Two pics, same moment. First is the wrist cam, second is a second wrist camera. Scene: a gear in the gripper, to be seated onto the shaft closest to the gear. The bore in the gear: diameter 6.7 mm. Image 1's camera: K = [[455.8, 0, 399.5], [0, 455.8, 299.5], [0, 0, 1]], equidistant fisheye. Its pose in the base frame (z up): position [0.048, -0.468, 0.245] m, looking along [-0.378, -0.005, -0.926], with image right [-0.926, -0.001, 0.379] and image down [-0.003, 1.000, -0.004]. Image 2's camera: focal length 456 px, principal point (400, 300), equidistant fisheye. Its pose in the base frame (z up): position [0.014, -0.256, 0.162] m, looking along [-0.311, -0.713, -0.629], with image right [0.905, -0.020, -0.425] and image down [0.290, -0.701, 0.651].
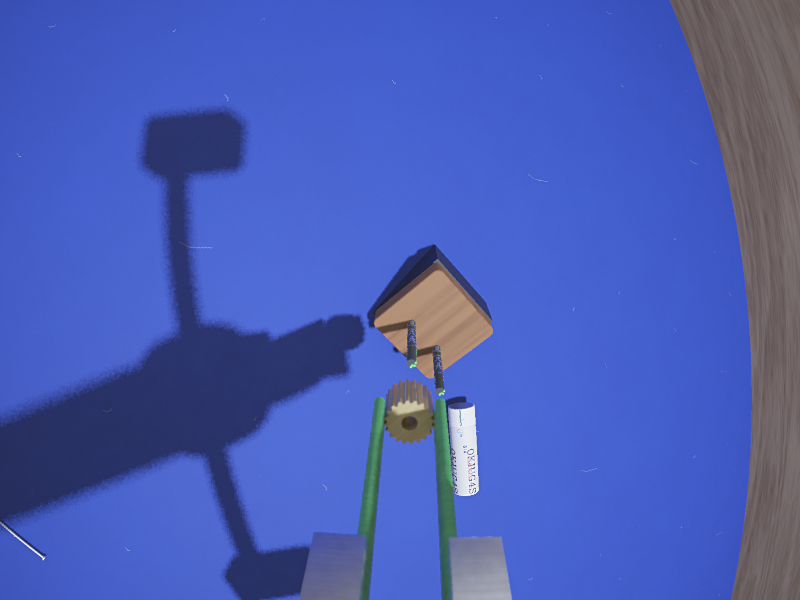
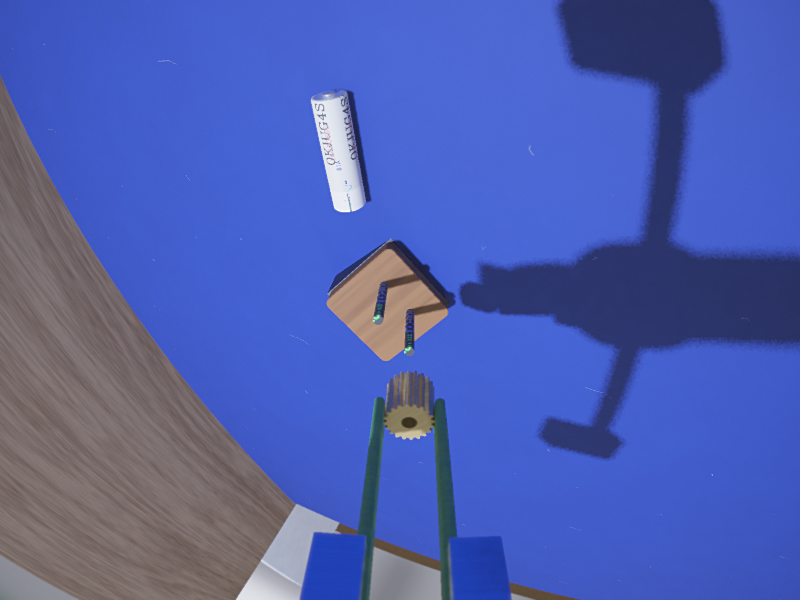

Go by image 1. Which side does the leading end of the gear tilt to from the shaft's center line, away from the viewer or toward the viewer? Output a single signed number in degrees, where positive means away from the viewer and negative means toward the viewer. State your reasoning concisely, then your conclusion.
If it were straight, the gear would be seen about 35° from end-on
It's seen about 27° from end-on
Its back end leans 35 - 27 = 8° toward the viewer, so its leading end points away from the viewer
Final answer: +8

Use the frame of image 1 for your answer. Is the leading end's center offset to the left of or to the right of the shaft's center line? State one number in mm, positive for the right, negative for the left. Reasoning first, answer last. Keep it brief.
Leading end at (408, 399), shaft at (411, 363)
Gap along the axis ≈ 32.5 mm
Pushed straight on, it lands at (409, 362)
Its miss has a component of 1.8 px to the left
Scale that way ≈ 1.97 px/mm
Offset = 1.8 / 1.97 = 0.9 mm
Final answer: -0.9

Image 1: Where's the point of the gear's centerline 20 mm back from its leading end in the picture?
(409, 421)

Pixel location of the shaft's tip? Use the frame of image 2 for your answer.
(409, 351)

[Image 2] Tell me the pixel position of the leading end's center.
(410, 388)

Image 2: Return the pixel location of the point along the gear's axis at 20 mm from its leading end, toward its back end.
(409, 420)

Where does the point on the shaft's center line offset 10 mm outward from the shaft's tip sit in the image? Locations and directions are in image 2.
(409, 361)

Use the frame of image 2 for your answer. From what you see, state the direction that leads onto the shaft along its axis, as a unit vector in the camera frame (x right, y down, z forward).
[0.03, -0.38, 0.92]

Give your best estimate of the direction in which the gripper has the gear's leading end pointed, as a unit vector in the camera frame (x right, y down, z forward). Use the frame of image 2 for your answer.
[0.05, -0.51, 0.86]

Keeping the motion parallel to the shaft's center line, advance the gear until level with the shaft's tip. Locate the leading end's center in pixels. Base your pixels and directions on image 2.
(411, 352)

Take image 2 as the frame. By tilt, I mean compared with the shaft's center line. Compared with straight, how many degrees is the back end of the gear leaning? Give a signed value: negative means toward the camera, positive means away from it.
+8°

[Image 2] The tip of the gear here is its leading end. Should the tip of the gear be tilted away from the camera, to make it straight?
Yes
